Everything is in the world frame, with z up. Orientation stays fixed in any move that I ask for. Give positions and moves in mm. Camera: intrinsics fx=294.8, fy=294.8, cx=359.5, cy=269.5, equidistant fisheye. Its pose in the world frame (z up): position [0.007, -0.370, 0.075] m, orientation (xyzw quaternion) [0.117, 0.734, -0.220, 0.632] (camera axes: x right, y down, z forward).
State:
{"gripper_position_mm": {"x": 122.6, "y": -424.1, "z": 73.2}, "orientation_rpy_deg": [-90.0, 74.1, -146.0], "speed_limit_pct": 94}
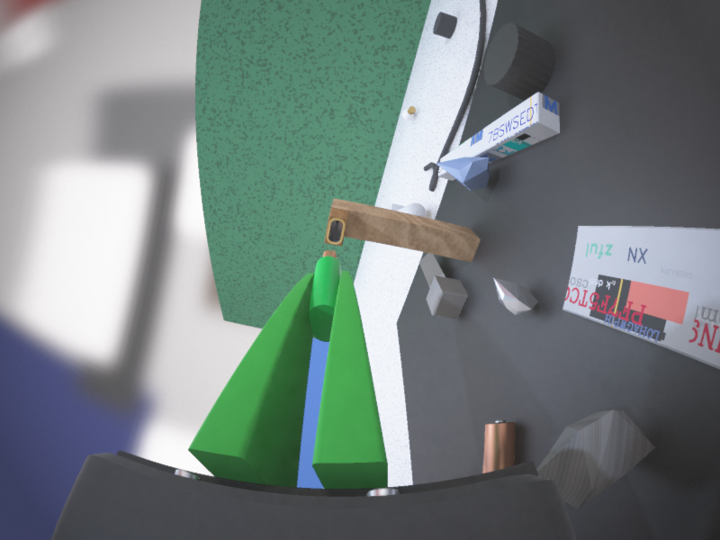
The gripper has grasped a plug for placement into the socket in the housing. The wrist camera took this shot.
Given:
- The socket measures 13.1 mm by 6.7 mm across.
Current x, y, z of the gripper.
{"x": 122.6, "y": -424.1, "z": 73.2}
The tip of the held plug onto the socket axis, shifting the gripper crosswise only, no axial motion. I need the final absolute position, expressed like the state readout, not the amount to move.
{"x": 117.3, "y": -427.7, "z": 73.5}
